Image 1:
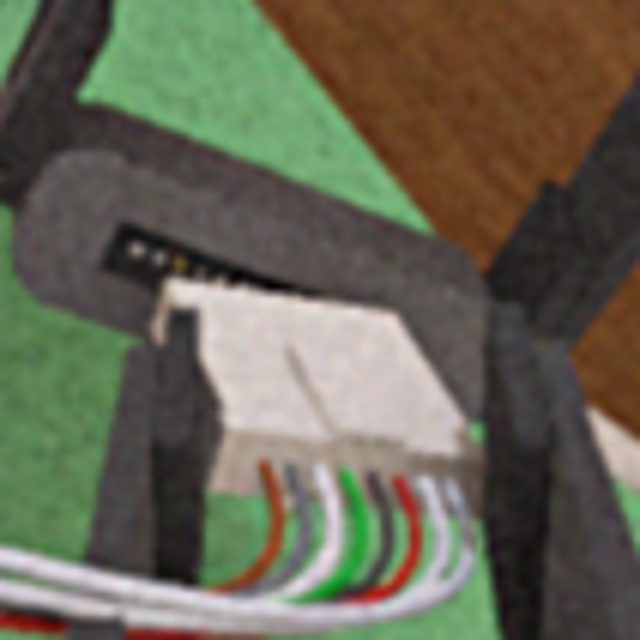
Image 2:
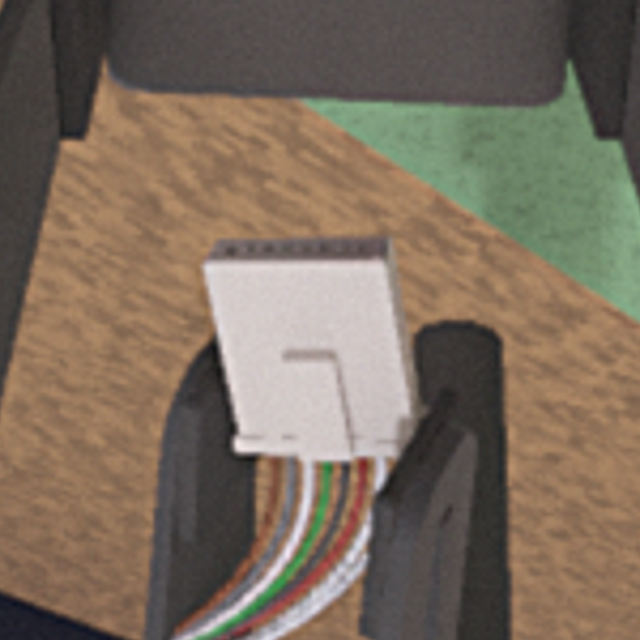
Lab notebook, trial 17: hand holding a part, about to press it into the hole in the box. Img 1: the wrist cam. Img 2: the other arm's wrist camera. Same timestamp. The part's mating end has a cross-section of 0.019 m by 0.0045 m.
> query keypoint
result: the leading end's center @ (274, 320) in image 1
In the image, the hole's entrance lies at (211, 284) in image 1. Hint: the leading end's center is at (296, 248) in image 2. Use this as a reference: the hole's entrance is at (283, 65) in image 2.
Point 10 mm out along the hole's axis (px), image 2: (282, 153)
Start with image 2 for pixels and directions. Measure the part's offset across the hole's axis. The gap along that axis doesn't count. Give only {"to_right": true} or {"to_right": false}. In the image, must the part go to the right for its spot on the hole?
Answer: {"to_right": false}
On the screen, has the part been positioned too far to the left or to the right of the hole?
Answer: It has been positioned too far to the right.
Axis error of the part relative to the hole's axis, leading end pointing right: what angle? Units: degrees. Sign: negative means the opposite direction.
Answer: -10
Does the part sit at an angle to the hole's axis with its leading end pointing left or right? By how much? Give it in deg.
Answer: Left, 10°
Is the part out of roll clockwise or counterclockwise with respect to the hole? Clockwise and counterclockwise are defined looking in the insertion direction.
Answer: Counterclockwise
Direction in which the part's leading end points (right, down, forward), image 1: [-0.27, -0.46, 0.85]
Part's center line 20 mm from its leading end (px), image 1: (343, 449)
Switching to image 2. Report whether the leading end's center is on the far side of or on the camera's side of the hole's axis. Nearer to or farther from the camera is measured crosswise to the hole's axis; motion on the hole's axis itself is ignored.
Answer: Camera's side
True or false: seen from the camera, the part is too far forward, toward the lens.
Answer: True
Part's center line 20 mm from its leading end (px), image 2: (328, 410)
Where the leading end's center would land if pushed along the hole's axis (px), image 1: (254, 242)
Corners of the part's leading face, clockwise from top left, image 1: (167, 277), (392, 312), (375, 361), (152, 329)
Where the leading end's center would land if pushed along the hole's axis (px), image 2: (298, 88)
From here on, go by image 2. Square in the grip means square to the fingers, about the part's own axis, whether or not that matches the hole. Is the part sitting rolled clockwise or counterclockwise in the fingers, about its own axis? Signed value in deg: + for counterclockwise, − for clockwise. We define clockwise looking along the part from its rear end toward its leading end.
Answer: -17
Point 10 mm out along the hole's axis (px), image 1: (219, 327)
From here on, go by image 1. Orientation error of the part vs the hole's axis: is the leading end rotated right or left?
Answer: Left
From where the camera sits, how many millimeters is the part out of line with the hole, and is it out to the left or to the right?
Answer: 4.4 mm, to the right
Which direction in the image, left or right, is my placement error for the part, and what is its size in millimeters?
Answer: Right, 4.4 mm
